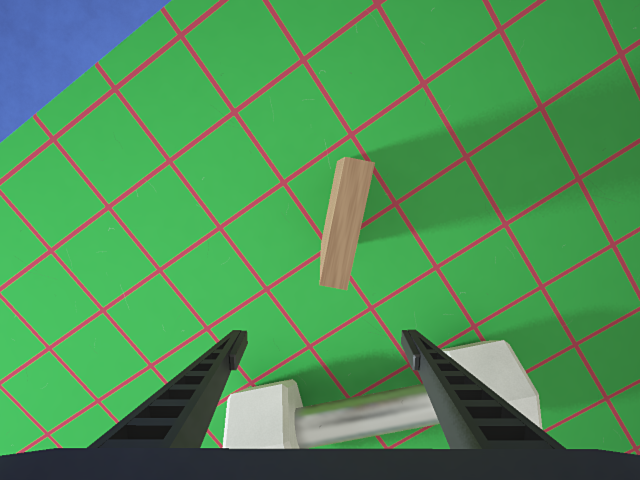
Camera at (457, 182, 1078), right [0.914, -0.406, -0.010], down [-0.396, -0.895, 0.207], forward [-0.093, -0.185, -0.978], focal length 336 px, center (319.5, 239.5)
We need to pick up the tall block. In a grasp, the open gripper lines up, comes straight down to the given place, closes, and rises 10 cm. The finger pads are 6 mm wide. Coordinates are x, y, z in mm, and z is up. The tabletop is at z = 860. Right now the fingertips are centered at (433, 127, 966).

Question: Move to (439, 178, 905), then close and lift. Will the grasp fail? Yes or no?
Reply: Yes

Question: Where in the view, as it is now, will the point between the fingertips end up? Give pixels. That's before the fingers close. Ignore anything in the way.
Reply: (294, 190)

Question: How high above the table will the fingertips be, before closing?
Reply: 45 mm

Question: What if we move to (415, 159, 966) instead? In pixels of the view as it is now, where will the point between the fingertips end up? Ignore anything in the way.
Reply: (239, 279)
